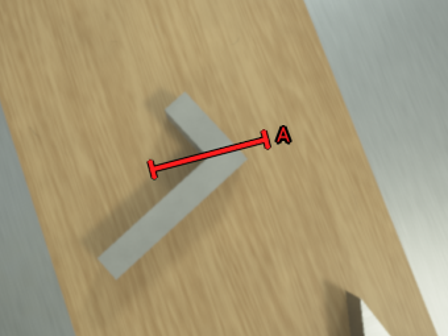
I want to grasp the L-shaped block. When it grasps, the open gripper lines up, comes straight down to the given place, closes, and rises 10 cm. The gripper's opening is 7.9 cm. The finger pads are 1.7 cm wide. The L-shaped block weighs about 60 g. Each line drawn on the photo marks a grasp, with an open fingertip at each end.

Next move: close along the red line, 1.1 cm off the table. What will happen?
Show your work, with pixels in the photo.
Open fingertips: (152, 169) and (265, 139)
Way in: clear.
The fingers overlap it by 1.3 cm from their tips.
Width at the pads: 3.0 cm
Once gripped, the pads press on it about 20° from head-on.
Weight: about 60 g
Center of mass: (180, 185), 3.3 cm horizontally from the middle of where it's gripped
The pads can hold that.
Answer: It's held firmly, and lifts cleanly.
